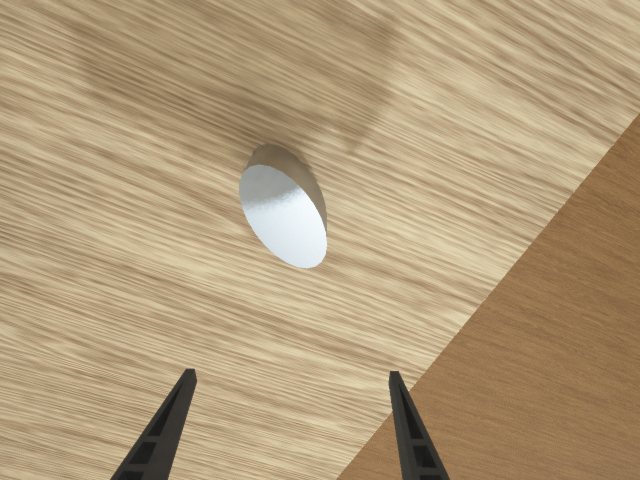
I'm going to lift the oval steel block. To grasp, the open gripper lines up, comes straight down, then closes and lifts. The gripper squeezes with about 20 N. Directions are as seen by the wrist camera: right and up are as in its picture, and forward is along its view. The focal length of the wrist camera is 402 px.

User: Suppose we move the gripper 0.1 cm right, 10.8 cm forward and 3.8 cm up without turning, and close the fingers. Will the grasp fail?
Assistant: Yes

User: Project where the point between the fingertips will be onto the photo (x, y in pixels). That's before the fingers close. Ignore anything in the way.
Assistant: [305, 253]
